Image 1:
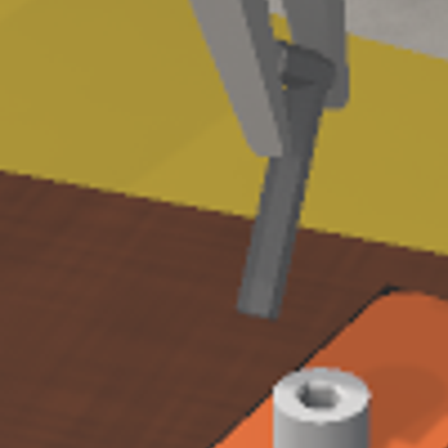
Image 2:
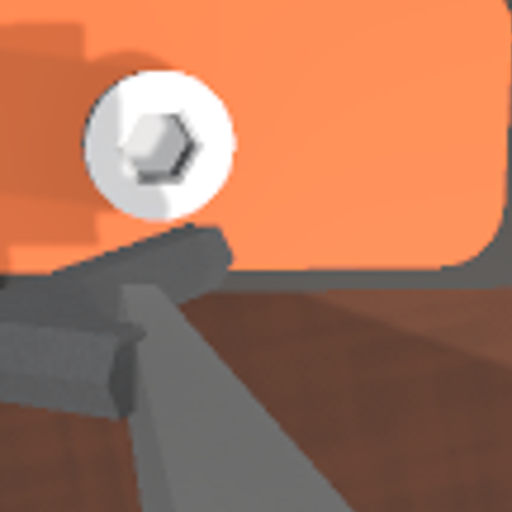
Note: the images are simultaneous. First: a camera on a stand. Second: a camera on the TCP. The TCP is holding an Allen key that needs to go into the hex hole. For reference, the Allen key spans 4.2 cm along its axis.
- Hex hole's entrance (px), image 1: (320, 394)
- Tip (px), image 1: (256, 316)
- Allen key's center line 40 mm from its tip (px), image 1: (311, 61)
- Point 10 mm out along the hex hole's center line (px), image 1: (319, 339)
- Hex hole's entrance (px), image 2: (159, 146)
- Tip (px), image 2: (204, 254)
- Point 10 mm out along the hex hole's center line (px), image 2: (170, 151)
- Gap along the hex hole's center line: 13 mm
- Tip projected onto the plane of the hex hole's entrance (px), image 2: (188, 239)
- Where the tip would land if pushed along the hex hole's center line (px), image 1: (258, 386)

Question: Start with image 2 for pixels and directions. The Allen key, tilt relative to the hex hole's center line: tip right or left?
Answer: Right

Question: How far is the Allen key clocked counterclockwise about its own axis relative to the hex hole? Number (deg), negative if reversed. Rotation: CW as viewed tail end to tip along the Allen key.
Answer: 0

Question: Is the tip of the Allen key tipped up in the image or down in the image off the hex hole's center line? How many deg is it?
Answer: Up, 5°

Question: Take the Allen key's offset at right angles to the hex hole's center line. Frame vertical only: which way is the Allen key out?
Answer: Toward the bottom

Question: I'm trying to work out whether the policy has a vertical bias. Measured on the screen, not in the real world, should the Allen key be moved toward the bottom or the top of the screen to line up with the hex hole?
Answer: Top

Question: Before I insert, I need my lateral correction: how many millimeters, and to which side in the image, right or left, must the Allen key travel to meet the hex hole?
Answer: 3 mm, left

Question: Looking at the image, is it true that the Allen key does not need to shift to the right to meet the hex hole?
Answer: Yes

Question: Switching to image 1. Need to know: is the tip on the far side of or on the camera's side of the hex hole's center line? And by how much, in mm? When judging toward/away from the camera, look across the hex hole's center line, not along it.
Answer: Far side, 2 mm

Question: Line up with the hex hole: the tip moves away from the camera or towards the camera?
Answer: Towards
